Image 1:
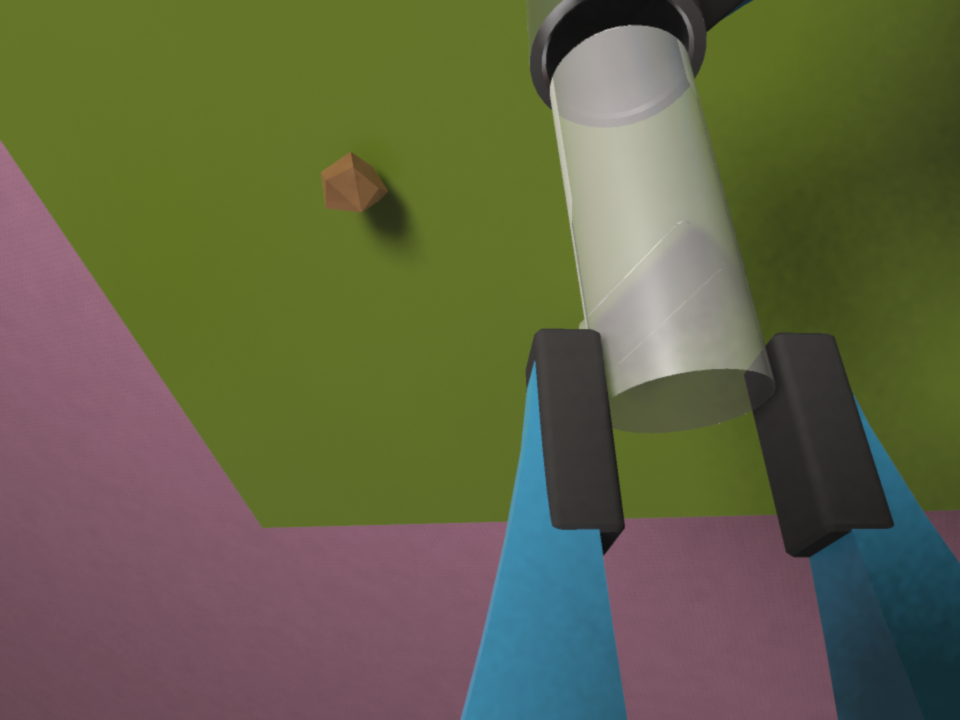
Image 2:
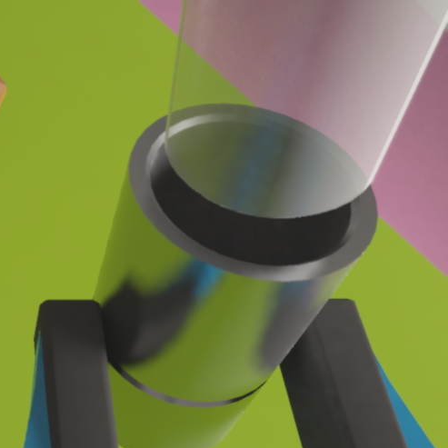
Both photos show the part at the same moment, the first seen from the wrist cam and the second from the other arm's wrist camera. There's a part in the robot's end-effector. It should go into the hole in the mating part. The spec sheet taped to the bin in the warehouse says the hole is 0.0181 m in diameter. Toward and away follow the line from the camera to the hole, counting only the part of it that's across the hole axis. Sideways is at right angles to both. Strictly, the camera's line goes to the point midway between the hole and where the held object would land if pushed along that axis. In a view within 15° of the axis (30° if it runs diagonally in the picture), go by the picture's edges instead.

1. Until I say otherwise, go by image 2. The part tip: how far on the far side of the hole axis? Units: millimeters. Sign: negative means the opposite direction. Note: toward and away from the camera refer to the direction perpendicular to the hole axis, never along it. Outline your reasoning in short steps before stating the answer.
Image 2: tip at (265, 152), hole at (251, 183)
Image 1: tip at (617, 77), hole at (616, 59)
Let g be the gap along the axis, d the offset away from image 2's camera, and s the offset to the right in image 2
s ≈ 0.0 mm
In image 2 it looks 2.7 mm out along the axis: 0.77 g + 0.64 d = 2.7
In image 1 it looks -0.2 mm across the axis (right is positive): -1.0 d - 0.04 s = -0.2
Solving: g = 3.3 mm, d = 0.2 mm
So: 0.2

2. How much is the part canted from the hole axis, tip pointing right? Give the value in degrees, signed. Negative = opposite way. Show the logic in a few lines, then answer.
Tip at (265, 152)
10 mm back along its center line: (297, 45)
If it were straight, that would be at (316, 47)
The difference has a component of 18.4 px left
At about 14.06 px/mm, that's 18.4 / 14.06 = 1.3 mm
Its tail end leans asin(1.3 / 10) = 7° that way, so its tip points right
So: 7
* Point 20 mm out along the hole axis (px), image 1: (634, 173)
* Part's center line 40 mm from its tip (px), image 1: (678, 368)
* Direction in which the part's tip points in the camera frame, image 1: [-0.08, -0.91, 0.42]
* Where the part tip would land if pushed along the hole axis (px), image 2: (252, 181)
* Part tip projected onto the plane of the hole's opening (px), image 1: (615, 59)
